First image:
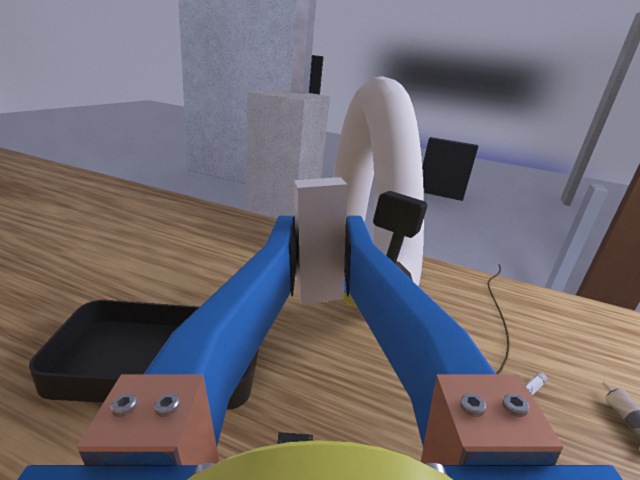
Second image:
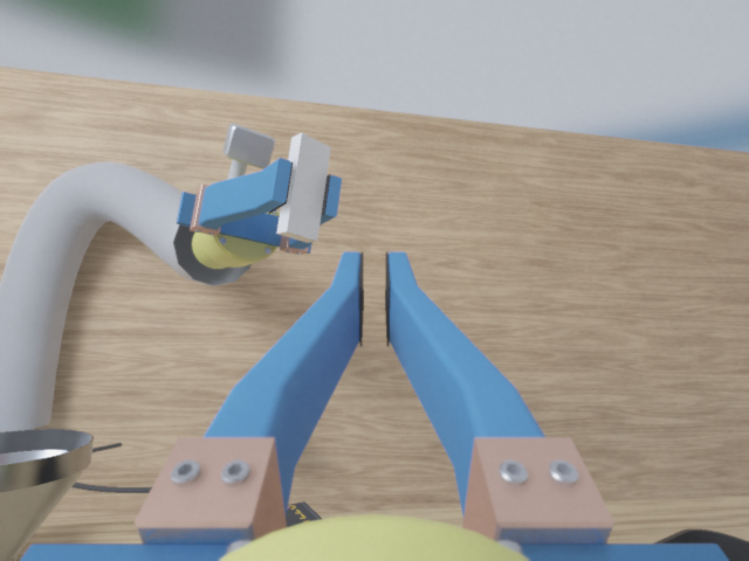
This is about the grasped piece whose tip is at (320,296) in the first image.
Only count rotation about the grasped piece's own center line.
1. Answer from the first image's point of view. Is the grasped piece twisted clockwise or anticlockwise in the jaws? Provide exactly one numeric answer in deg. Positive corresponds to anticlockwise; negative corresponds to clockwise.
12.9
